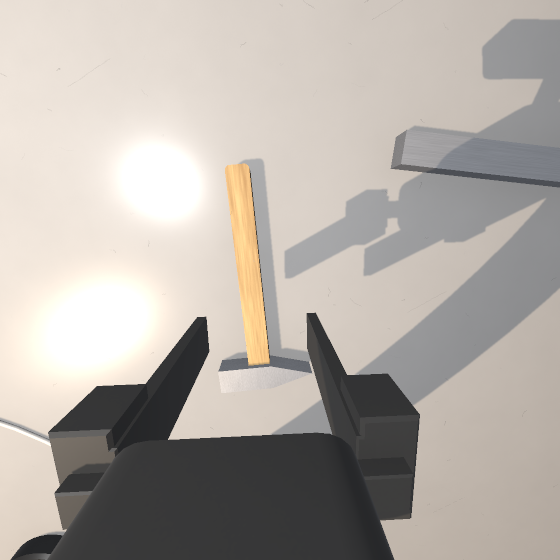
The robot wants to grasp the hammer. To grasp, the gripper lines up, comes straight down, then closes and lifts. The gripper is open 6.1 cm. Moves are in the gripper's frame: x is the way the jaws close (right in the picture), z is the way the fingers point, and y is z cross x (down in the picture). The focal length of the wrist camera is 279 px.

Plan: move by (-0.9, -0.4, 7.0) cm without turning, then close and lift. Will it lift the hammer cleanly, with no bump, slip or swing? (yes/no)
yes

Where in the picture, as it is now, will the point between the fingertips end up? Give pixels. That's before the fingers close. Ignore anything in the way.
(250, 296)

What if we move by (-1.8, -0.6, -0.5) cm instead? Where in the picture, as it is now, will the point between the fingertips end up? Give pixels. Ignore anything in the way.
(226, 326)

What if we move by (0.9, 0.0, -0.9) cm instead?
(271, 337)

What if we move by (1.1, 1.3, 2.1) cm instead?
(276, 337)

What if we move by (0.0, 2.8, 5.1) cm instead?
(261, 340)
